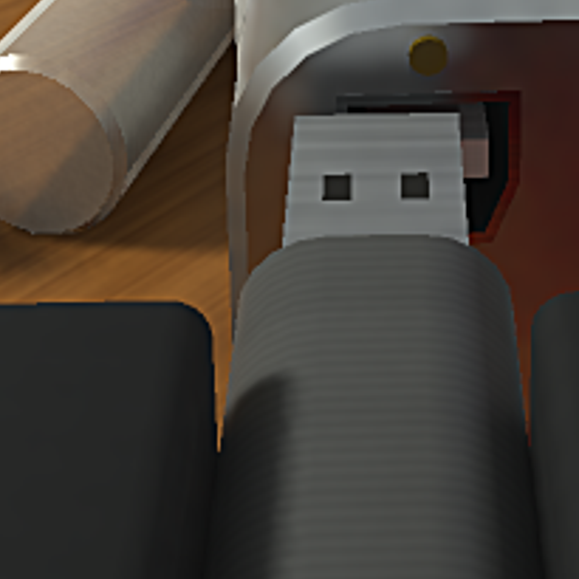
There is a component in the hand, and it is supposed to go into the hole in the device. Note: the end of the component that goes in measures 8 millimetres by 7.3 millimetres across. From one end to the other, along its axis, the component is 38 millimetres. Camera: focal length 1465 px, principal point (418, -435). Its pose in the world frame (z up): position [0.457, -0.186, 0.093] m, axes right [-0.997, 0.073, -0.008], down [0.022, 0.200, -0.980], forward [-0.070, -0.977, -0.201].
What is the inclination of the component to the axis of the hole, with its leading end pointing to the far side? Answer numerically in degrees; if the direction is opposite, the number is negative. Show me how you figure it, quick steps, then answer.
If it were straight, the component would be seen about 34° from end-on
It's seen about 37° from end-on
Its back end leans 37 - 34 = 3° to the far side, so its leading end points to the near side
Final answer: -3
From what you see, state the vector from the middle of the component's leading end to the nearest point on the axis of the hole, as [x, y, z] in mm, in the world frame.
[-2.7, 0.1, -1.6]
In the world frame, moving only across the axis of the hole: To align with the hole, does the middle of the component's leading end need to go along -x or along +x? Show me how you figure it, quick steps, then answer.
Move right ≈ 2.6 mm, along [-1.00, 0.03, 0.04]
Move to the far side ≈ 1.7 mm, along [-0.04, 0.00, -1.00]
x: 2.6 × -1.0 + 1.7 × -0.04 = -2.7 mm
Final answer: -x
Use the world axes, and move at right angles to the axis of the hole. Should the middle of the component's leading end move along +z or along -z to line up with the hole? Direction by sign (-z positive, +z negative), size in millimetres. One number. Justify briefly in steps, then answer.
Move right ≈ 2.6 mm, along [-1.00, 0.03, 0.04]
Move to the far side ≈ 1.7 mm, along [-0.04, 0.00, -1.00]
z: 2.6 × 0.04 + 1.7 × -1.0 = -1.6 mm
Final answer: 1.6
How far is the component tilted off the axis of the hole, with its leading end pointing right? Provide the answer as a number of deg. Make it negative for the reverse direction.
1
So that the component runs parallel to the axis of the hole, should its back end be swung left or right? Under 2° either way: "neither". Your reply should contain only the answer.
neither
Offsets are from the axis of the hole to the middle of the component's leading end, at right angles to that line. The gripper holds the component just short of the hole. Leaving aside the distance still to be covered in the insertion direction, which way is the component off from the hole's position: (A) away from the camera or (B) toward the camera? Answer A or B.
B
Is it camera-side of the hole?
Yes.
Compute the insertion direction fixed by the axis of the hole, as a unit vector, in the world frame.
[-0.03, -1.00, 0.00]
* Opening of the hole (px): (429, 169)
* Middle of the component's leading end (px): (377, 175)
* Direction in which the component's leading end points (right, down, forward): [-0.02, -0.24, 0.97]
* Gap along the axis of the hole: 2.7 mm
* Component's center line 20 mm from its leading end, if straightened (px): (387, 509)
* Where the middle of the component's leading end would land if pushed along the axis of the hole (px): (376, 144)
